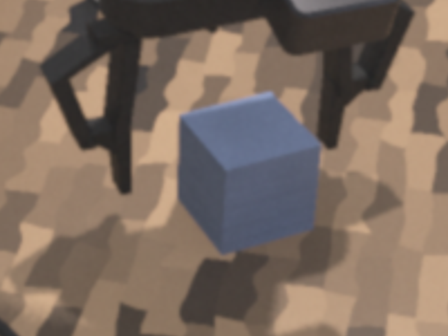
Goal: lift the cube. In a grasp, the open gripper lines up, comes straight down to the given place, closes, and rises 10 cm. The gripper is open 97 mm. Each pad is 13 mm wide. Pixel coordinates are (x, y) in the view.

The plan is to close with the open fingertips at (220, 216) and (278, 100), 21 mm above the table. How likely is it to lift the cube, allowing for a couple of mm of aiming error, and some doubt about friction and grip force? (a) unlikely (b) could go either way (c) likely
b
